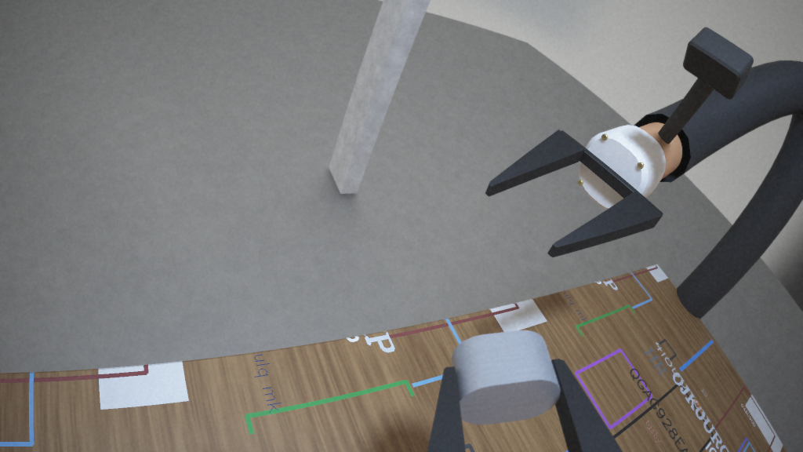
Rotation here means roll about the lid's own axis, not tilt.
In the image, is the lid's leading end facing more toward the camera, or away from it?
away
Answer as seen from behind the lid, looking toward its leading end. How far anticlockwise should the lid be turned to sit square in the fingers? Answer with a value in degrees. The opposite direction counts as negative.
-5.5
